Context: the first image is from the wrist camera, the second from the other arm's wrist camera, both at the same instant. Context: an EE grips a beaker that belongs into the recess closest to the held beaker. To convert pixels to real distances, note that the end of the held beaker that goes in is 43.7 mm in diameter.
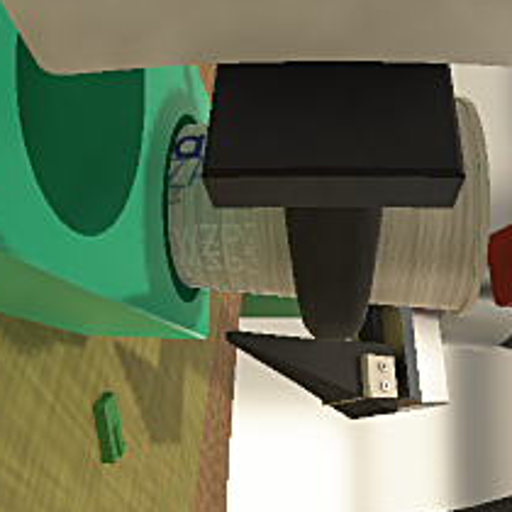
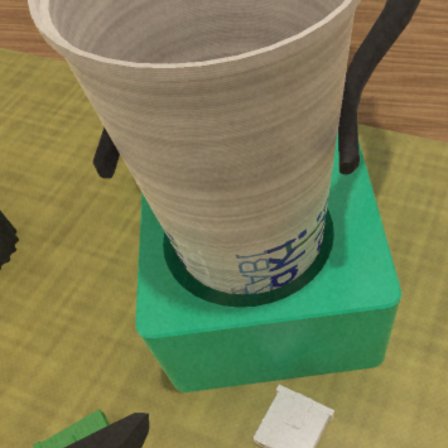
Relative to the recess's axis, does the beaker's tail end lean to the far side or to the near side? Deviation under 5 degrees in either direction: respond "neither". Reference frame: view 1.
neither
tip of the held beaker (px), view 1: (190, 205)
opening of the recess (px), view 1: (190, 208)
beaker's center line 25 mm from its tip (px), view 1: (282, 205)
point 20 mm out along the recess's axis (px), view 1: (263, 207)
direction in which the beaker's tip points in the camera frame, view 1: [-1.00, 0.00, 0.00]
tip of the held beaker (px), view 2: (249, 232)
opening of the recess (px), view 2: (248, 233)
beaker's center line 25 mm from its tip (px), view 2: (237, 169)
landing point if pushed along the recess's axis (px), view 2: (249, 232)
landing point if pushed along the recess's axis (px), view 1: (190, 205)
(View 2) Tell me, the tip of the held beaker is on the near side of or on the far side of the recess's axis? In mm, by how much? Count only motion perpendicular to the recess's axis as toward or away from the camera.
0 mm
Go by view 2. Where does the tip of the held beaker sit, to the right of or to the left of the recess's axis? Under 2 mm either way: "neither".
neither
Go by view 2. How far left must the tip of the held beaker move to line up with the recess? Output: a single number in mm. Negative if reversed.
1
